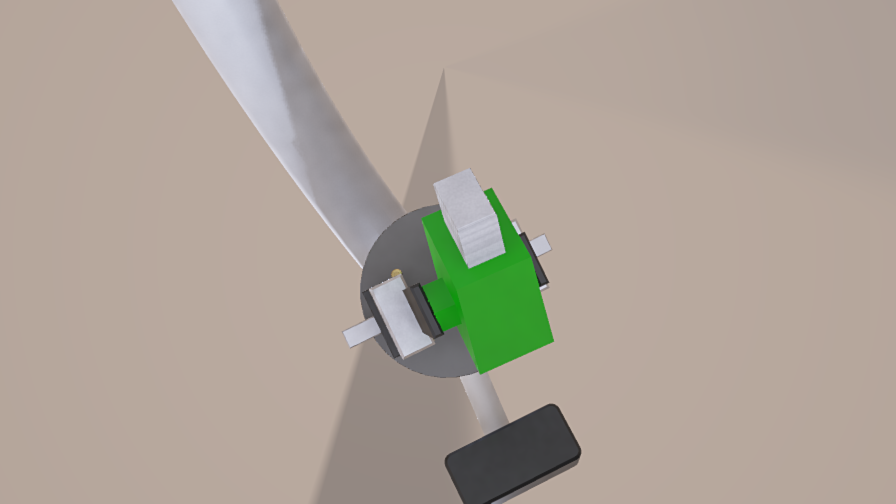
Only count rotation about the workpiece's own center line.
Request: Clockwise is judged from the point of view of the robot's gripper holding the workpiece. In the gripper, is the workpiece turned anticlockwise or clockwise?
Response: Anticlockwise
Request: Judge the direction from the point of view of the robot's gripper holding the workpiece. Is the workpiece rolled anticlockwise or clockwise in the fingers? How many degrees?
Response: Anticlockwise, 2.4°
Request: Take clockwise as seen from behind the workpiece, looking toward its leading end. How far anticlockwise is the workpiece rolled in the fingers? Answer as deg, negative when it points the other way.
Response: 2.4
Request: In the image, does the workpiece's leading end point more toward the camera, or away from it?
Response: Toward
